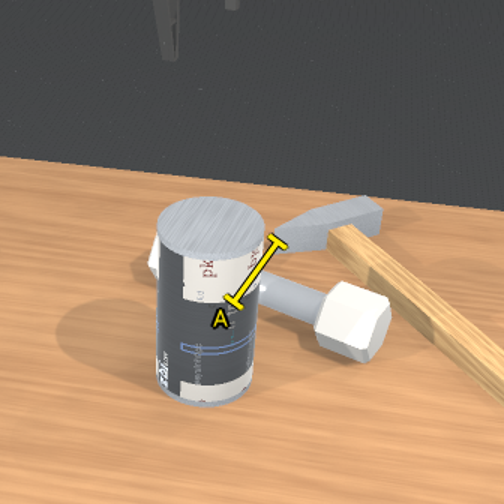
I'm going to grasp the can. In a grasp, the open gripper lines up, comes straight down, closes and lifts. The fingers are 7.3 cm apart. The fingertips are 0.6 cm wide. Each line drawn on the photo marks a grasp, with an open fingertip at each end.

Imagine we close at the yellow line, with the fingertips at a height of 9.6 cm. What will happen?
A finger catches its edge, and pushes it aside.
